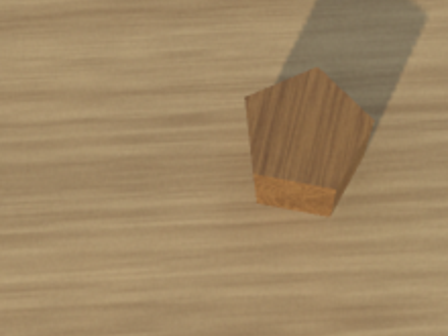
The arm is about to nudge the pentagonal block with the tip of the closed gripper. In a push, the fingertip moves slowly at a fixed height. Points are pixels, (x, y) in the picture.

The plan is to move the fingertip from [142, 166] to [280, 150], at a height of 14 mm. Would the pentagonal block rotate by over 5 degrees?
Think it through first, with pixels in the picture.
In the picture, it goes mostly right.
The center of mass is at [304, 146].
The push's line passes through the center of mass.
Pushing right, through the center of mass, slides it with almost no turn.
Answer: No.
